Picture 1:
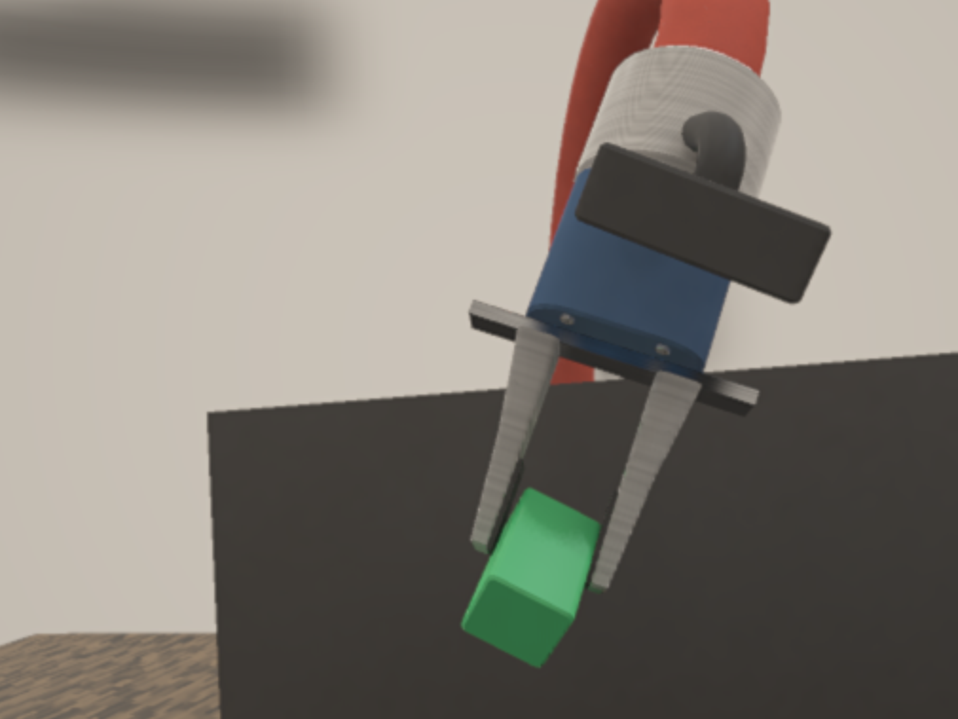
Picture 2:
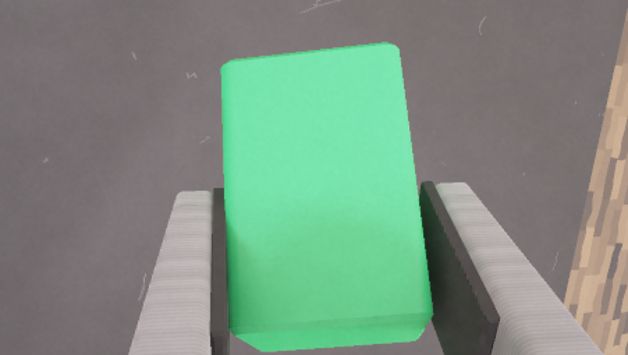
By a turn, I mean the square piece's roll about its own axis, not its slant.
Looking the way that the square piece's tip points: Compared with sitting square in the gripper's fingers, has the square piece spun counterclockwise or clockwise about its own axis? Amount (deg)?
Counterclockwise, 10°

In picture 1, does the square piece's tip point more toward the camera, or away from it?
Toward

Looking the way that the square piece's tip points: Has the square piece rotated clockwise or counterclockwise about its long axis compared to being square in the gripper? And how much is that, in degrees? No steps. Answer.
Counterclockwise, 10°
